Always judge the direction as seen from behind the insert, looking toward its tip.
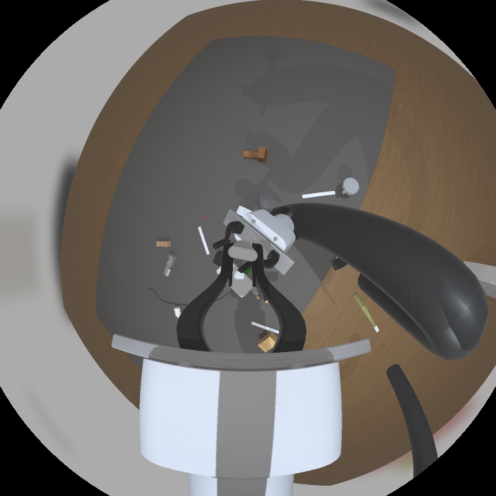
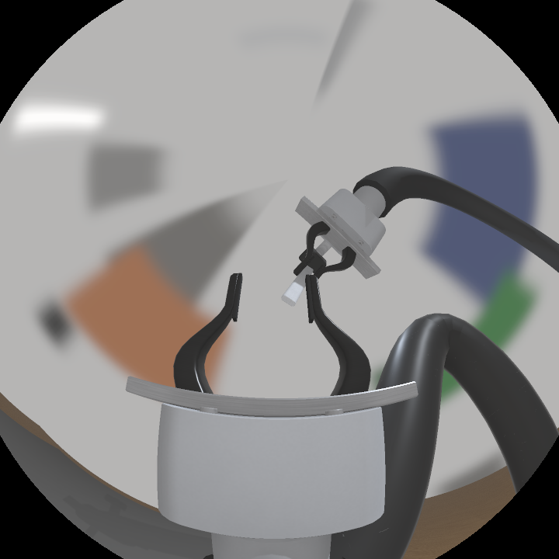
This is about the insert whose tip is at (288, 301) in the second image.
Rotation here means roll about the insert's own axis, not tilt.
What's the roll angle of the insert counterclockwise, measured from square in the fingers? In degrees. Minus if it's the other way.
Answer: -10.5
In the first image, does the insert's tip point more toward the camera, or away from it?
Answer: Away
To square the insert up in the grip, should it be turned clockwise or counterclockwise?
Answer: Counterclockwise
